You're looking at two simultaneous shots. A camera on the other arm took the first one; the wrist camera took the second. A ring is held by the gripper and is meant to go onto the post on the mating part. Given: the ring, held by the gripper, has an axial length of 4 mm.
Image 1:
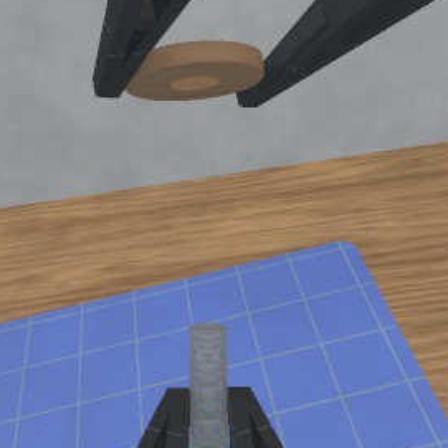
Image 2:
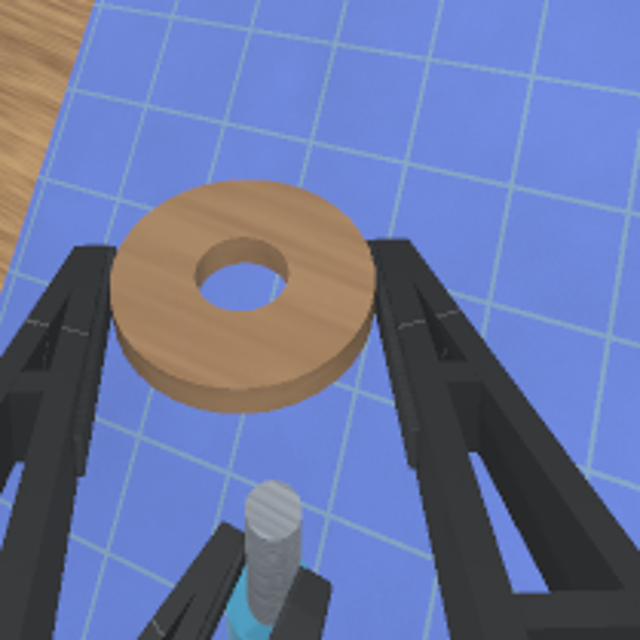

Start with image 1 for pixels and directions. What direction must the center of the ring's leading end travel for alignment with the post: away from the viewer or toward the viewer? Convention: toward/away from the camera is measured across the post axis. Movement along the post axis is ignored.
Away

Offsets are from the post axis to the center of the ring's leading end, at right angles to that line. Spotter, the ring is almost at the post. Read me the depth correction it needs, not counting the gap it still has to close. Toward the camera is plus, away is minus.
-4 mm

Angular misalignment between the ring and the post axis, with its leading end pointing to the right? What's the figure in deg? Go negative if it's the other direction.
5

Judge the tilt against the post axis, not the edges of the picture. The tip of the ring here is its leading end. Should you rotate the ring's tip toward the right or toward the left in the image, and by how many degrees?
Toward the left, 5°

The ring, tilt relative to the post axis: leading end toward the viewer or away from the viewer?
Toward

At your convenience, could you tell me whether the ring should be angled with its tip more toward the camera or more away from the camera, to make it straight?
Away

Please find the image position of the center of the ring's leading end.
[194, 83]

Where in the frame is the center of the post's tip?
[207, 327]

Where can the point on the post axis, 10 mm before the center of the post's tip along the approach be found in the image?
[206, 283]

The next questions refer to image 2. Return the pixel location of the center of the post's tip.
[273, 509]

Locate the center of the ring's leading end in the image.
[243, 299]

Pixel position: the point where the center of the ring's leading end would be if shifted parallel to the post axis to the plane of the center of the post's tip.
[248, 528]

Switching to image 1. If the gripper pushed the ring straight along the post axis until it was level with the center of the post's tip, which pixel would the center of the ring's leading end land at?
[198, 331]

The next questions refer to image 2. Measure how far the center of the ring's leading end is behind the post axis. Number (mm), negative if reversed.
-3

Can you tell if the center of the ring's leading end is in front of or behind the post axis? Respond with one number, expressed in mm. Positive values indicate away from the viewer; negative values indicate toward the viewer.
-3
